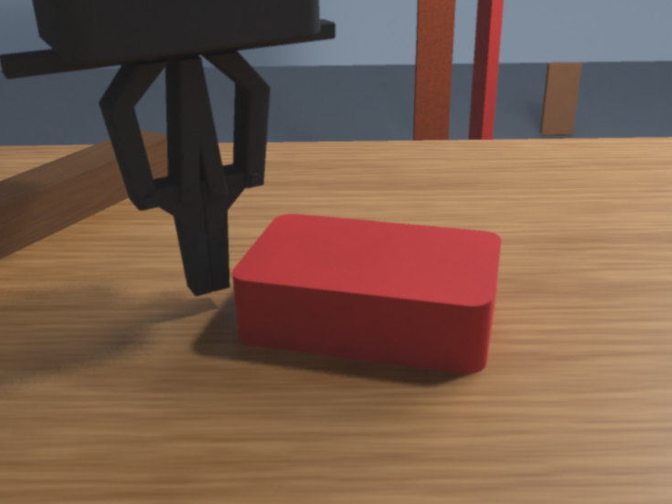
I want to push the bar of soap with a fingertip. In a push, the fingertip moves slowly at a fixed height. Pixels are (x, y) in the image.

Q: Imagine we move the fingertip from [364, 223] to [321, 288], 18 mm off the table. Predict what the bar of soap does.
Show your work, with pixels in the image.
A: In the image, it goes mostly down.
The center of mass is at [371, 286]. Projected to the push's height, it's at [371, 276].
The push's line passes left of the center of mass.
Pushing down, left of the center of mass, turns it counterclockwise.
Answer: It slides, and turns counterclockwise by about 40° (seen from above).
